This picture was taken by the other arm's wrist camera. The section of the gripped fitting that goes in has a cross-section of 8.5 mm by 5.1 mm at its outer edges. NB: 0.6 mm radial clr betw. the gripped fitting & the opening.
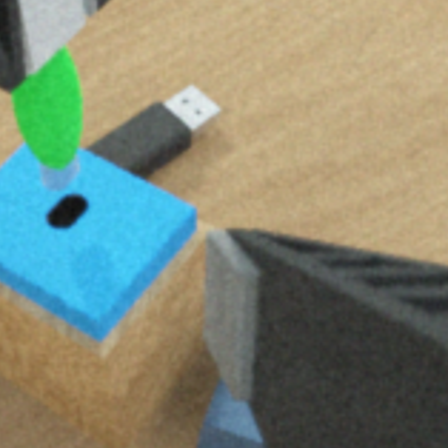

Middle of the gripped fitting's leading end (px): (61, 176)
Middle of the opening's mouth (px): (67, 211)
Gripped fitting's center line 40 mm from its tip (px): (30, 8)
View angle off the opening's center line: 40 deg
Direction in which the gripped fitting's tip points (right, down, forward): [0.09, 0.54, 0.84]
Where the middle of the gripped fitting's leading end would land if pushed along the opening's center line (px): (68, 210)
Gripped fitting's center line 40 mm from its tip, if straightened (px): (28, 7)
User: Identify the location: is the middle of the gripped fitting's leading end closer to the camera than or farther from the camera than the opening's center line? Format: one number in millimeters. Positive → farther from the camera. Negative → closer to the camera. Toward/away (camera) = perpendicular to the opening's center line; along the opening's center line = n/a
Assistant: 0.1
